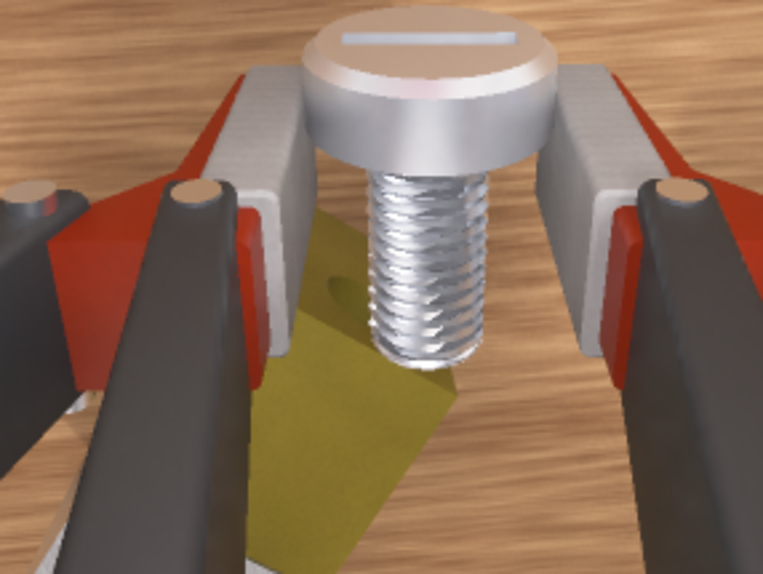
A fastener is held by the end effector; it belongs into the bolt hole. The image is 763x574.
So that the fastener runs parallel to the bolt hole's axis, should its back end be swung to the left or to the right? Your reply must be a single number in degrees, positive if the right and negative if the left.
27

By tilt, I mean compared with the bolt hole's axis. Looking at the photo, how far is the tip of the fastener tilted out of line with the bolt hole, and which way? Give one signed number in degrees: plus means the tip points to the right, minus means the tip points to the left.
27°

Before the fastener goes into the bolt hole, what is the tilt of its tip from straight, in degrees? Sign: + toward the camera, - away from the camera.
-23°

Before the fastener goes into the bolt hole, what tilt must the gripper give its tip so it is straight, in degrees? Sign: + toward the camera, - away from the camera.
+23°

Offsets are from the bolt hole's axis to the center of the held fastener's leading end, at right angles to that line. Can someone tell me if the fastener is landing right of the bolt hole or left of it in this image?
It's landing right of it.

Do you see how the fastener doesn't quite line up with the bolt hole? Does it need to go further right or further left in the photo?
It needs to go further left.

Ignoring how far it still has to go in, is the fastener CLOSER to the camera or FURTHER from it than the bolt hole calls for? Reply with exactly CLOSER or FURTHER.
CLOSER

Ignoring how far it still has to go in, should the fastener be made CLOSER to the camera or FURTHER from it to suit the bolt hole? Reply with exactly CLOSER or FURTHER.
FURTHER
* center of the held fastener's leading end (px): [426, 335]
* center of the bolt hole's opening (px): [373, 308]
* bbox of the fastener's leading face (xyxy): [374, 305, 478, 369]
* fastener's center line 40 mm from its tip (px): [429, 65]
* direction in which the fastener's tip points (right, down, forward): [0.01, 0.91, 0.42]
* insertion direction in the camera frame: [-0.53, 0.83, 0.16]
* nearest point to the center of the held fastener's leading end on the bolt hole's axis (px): [397, 271]
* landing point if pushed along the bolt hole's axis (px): [397, 378]
